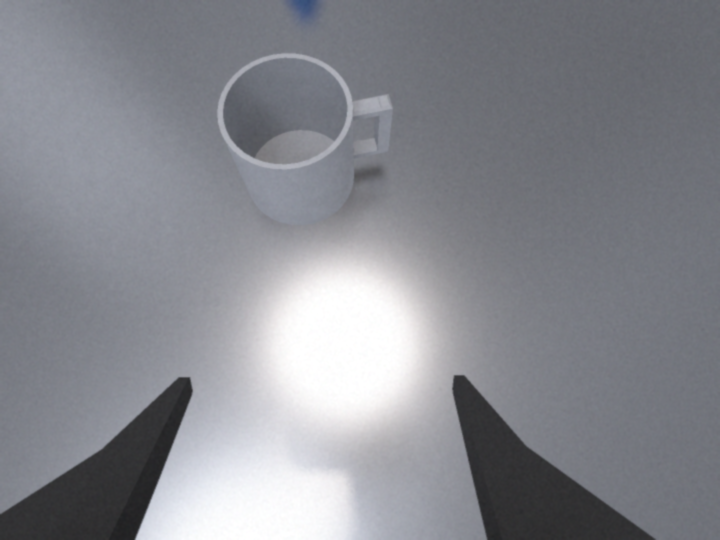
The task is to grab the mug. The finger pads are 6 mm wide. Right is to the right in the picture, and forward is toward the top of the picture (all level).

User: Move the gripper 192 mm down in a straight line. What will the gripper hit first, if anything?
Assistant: Nothing
